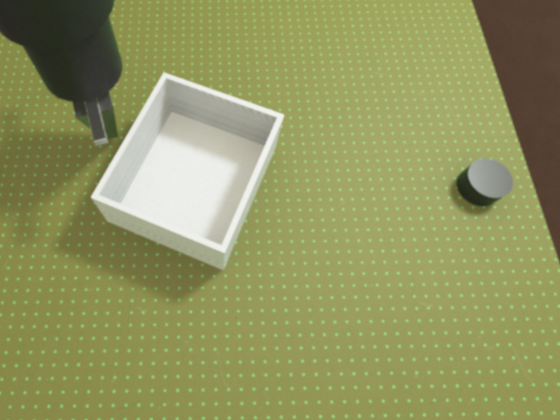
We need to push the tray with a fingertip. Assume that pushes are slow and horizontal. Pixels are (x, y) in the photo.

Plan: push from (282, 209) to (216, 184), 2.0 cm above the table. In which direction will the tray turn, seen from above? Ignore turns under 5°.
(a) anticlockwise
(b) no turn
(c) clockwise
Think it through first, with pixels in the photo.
In the photo, it goes mostly left.
The center of mass is at (193, 173).
The push's line passes through the center of mass.
Pushing left, through the center of mass, slides it with almost no turn.
Answer: b
